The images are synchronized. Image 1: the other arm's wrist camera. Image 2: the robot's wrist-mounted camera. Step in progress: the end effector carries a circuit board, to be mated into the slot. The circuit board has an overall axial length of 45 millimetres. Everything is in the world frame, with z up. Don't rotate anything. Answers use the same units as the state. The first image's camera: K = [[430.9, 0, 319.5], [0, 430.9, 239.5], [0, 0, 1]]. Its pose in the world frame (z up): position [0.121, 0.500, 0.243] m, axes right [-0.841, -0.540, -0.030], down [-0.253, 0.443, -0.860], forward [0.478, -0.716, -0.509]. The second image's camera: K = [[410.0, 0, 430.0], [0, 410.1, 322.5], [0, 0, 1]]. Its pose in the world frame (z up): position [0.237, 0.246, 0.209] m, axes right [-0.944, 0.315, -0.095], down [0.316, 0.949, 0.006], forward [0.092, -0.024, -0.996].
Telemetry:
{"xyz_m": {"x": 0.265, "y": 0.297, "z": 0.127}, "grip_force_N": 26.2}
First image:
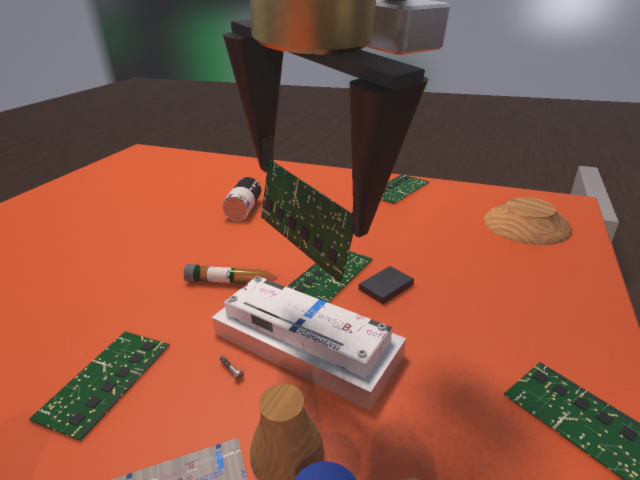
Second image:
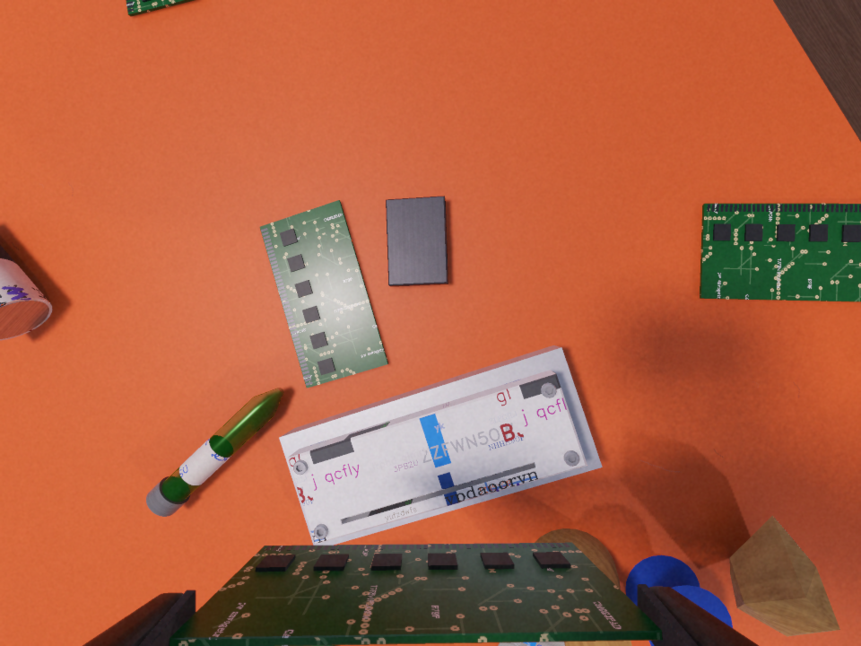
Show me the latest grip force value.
26.2 N

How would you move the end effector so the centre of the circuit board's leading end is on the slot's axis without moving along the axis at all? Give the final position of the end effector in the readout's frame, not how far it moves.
{"x": 0.268, "y": 0.307, "z": 0.127}

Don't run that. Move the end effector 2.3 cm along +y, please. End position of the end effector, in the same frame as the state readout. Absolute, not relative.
{"x": 0.265, "y": 0.320, "z": 0.127}
